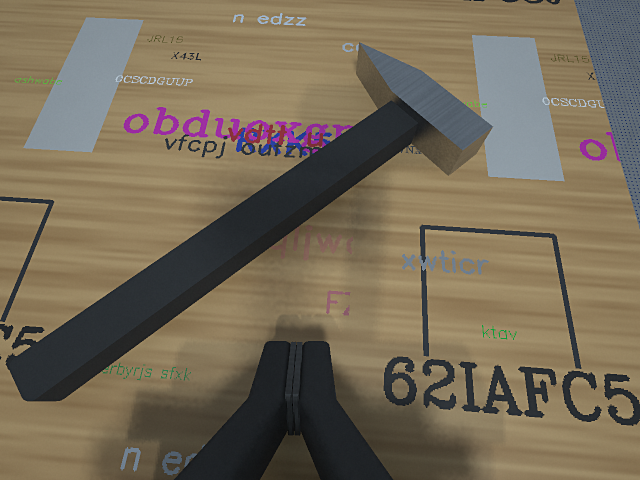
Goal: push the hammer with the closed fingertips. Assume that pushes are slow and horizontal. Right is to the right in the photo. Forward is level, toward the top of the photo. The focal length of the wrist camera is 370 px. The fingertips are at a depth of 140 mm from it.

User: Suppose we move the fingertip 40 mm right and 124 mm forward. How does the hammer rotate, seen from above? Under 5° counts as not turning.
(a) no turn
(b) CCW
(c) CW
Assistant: c

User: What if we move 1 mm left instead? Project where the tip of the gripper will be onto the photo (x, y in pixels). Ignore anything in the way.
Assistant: [296, 361]
